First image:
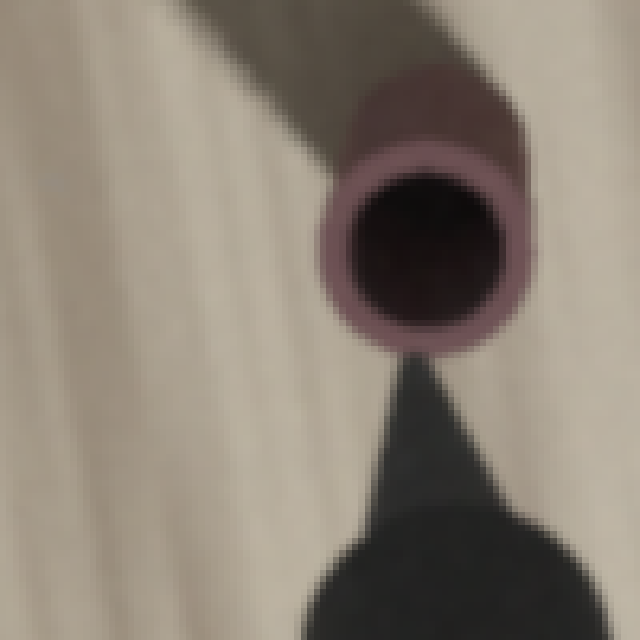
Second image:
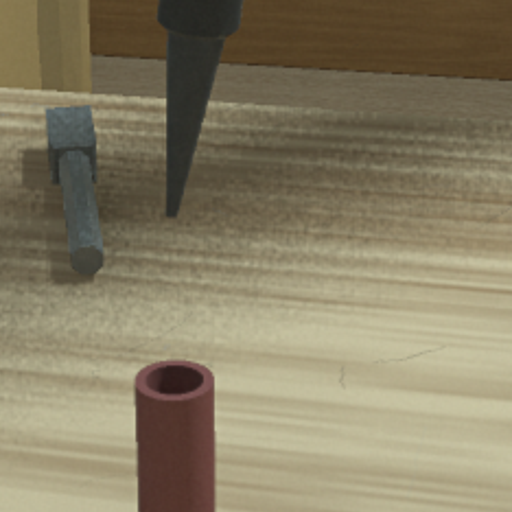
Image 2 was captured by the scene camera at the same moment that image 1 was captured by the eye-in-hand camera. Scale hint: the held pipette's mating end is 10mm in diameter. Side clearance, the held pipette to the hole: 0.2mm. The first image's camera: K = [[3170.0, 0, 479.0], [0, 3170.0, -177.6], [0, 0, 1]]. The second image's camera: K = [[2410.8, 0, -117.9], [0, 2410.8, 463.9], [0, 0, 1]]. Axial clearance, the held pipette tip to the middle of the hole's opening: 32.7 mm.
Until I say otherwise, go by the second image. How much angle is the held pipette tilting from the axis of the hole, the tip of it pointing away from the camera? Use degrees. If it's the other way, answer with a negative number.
-1.2
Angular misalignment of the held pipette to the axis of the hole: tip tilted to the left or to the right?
Left
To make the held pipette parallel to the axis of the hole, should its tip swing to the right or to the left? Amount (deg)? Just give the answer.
8.1° right
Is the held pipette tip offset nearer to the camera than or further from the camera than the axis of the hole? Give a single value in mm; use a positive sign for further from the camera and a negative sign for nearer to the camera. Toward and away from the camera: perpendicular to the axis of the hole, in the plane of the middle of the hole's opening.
0
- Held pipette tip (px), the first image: (414, 368)
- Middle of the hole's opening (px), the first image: (426, 250)
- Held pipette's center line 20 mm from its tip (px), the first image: (435, 513)
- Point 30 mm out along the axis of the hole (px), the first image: (414, 356)
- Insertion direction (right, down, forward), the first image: [0.00, -0.06, 1.00]
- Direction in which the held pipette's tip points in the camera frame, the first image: [-0.07, -0.18, 0.98]
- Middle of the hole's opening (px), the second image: (174, 379)
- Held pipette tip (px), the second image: (171, 215)
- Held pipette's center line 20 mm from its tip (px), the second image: (186, 107)
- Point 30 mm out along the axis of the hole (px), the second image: (171, 229)
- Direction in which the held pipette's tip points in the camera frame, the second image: [-0.06, 0.85, 0.53]
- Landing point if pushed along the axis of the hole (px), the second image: (174, 379)
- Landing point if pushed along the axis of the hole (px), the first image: (427, 251)
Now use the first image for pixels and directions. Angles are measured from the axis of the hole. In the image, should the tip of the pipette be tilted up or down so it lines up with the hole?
down
